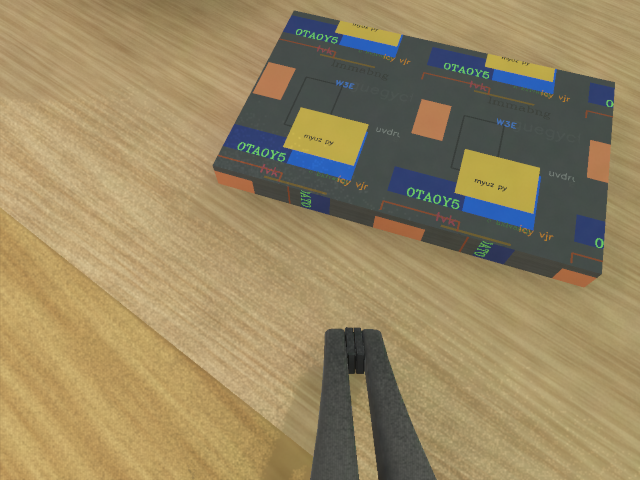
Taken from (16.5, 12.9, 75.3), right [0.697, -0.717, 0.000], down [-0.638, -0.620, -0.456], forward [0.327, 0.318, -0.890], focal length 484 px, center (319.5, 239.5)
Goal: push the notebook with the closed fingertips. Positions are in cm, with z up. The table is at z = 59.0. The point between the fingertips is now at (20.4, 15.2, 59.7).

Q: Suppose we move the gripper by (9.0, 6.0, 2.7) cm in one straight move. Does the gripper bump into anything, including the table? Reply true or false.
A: false
